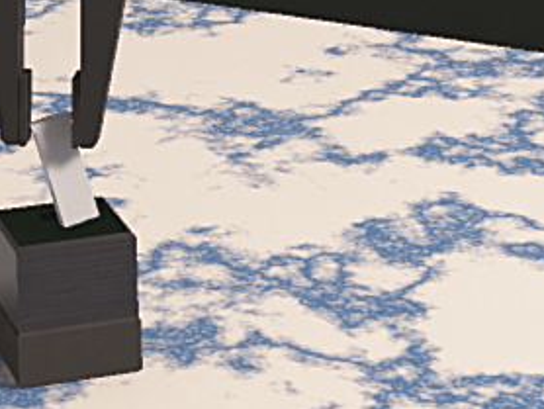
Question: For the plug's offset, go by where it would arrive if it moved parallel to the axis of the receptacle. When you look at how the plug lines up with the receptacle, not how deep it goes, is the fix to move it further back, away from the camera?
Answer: Yes
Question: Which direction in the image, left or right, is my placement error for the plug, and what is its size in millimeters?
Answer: Right, 5.1 mm
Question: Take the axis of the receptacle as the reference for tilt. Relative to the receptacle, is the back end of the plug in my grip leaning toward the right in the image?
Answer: No
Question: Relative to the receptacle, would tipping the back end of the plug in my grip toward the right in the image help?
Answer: Yes
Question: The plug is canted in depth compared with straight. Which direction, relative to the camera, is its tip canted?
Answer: Toward the camera
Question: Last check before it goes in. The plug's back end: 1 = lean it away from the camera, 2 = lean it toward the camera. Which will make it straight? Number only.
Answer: 2
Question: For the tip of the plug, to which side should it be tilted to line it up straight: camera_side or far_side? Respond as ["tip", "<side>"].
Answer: ["tip", "far_side"]
